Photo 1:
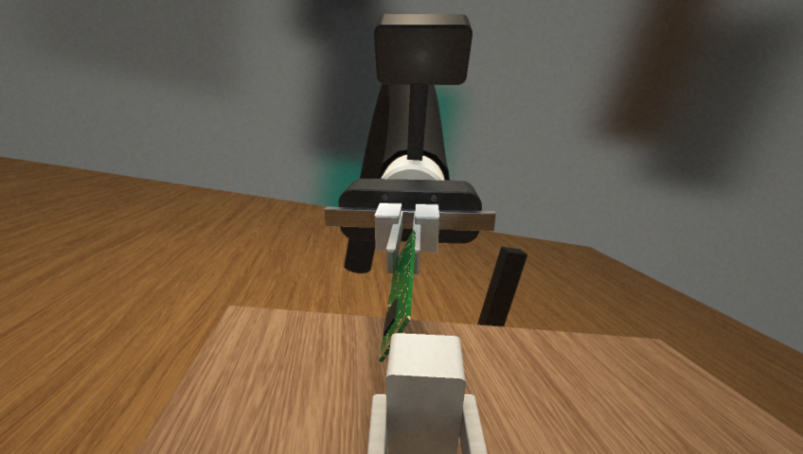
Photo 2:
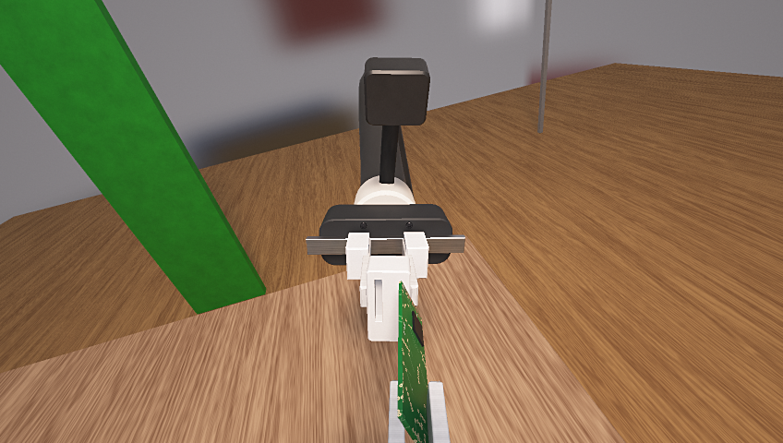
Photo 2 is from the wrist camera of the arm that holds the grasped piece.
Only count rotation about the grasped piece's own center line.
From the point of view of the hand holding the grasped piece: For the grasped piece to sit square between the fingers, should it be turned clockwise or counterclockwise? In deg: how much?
clockwise, 25 degrees
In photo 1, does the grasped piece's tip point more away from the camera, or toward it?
toward
